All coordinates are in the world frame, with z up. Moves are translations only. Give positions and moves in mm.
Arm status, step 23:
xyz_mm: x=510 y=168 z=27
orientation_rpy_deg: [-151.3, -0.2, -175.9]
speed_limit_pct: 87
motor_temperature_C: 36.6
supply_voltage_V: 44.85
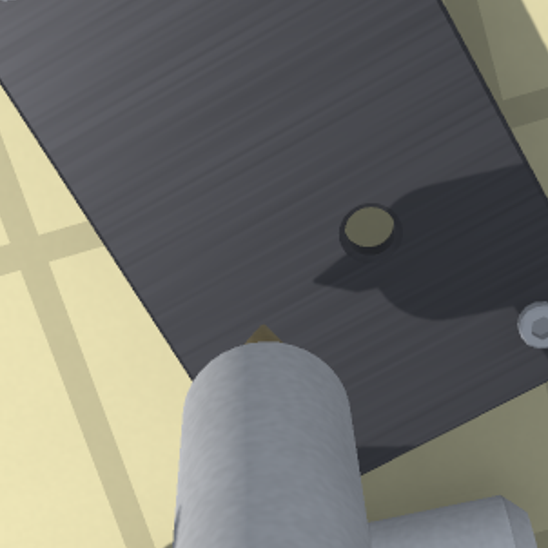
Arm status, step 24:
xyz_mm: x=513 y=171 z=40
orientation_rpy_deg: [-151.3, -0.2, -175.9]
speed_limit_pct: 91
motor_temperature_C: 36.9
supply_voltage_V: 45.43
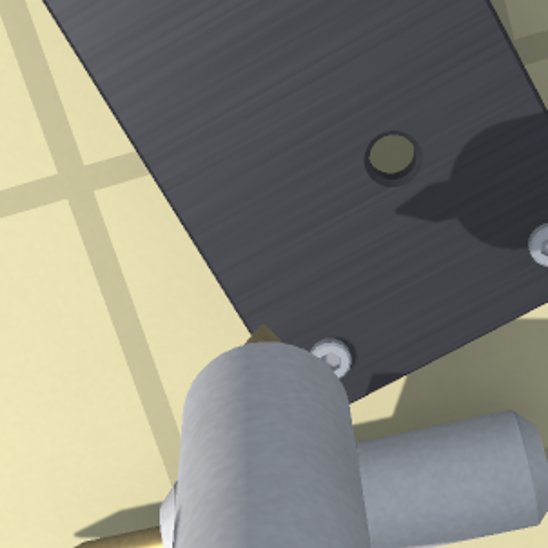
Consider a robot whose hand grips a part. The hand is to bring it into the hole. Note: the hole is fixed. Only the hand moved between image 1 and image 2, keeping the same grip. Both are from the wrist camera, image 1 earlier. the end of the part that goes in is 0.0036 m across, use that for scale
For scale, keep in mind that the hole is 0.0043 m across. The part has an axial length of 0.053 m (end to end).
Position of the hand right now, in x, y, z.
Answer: x=513 y=171 z=40
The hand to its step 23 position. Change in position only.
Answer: x=-3 y=-3 z=-13
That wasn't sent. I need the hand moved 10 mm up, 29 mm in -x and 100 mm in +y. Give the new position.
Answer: x=484 y=271 z=50
